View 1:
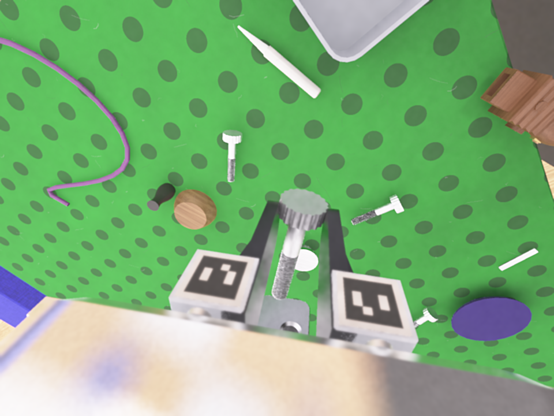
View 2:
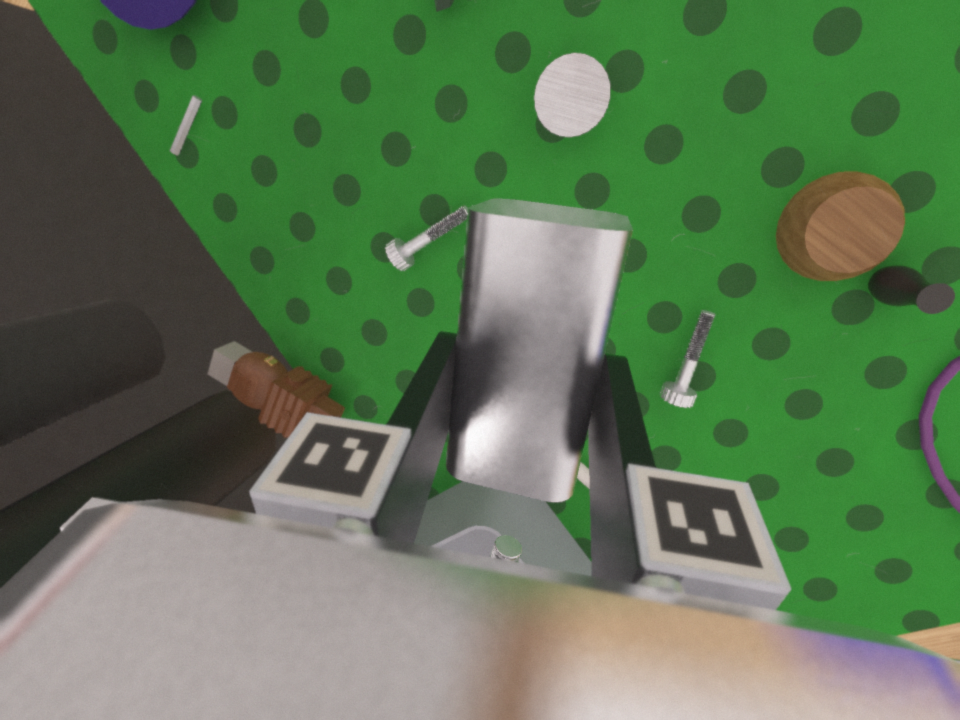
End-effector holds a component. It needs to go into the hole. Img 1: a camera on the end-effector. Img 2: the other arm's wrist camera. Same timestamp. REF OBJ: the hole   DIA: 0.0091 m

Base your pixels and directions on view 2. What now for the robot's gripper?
Swing the component's back end 6.5 degrees right, pivoting on its tip. Shift the component 0.0081 m left. Then slide it straight in.
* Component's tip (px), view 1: [279, 293]
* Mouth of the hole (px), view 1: [290, 331]
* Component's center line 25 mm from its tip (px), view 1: [289, 256]
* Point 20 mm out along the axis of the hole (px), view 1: [294, 306]
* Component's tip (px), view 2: [508, 545]
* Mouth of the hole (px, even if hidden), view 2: [489, 460]
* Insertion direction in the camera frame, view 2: [0.10, -0.91, -0.39]
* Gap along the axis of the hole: 0.0265 m
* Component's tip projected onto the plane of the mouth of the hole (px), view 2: [521, 466]
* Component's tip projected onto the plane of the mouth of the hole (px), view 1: [276, 327]
